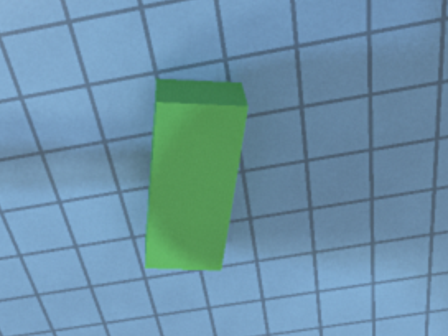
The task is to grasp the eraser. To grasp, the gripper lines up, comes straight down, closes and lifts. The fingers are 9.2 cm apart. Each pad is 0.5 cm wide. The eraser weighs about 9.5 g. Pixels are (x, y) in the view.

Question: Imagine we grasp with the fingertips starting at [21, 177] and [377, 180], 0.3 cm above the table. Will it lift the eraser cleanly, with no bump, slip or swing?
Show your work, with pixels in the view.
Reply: Way in: clear.
The fingers overlap it by 0.8 cm from their tips.
Width at the pads: 2.0 cm
Once gripped, the pads press on it head-on.
Weight: about 9.5 g
Center of mass: [190, 180], 0.1 cm horizontally from the middle of where it's gripped
The pads can hold that.
Answer: Yes.
